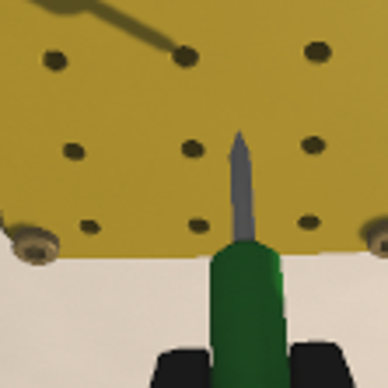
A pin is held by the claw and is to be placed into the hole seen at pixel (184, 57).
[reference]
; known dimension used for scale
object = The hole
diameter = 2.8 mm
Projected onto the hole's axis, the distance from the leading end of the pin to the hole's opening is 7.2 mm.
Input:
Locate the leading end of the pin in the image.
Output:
[238, 131]
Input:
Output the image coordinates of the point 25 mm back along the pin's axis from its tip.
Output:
[249, 349]
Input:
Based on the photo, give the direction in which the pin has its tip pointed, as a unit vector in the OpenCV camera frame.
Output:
[0.02, -0.64, 0.77]
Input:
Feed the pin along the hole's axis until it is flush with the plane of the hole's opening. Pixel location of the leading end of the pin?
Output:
[237, 84]
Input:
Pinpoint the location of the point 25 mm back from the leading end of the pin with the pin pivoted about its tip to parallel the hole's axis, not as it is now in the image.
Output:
[242, 342]
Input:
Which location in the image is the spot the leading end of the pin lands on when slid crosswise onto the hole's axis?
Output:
[182, 104]
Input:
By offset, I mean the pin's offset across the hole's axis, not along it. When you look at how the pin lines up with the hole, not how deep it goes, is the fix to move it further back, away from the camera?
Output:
No
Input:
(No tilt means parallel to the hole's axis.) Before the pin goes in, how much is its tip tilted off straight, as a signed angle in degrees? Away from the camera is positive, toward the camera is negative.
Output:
-2°
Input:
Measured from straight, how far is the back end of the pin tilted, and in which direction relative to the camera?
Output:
2°, away from the camera
